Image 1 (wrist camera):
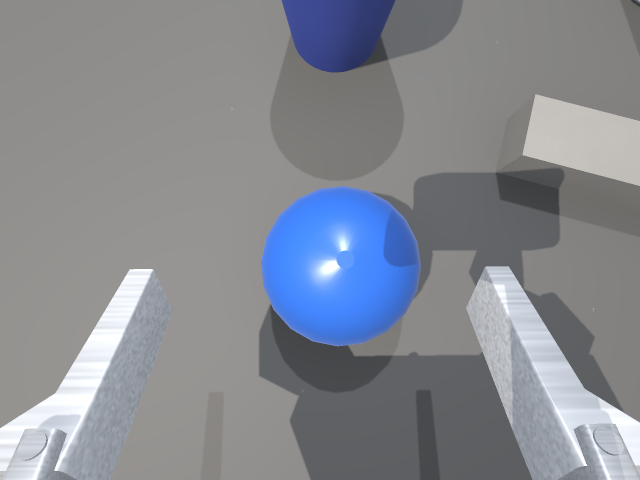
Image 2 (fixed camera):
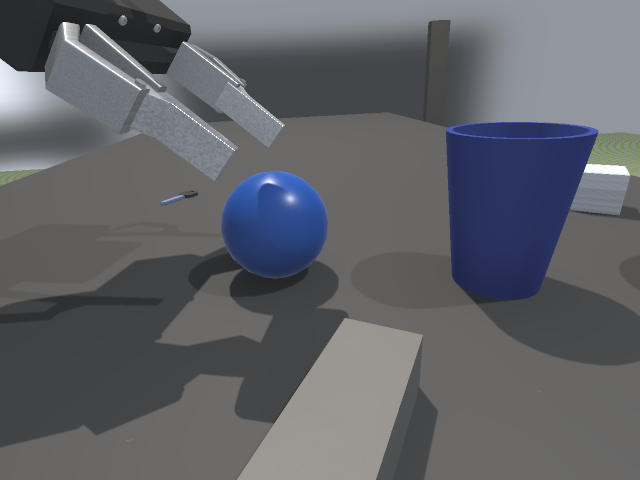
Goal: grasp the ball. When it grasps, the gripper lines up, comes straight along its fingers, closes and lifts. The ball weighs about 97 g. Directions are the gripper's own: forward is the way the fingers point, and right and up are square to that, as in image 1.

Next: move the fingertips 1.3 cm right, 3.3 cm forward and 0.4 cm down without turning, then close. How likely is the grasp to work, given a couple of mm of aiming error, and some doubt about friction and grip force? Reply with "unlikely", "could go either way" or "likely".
could go either way

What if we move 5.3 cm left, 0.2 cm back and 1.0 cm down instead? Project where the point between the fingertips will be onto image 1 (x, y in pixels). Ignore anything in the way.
(152, 314)

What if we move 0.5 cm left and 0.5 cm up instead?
(301, 278)

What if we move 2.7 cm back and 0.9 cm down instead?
(320, 395)
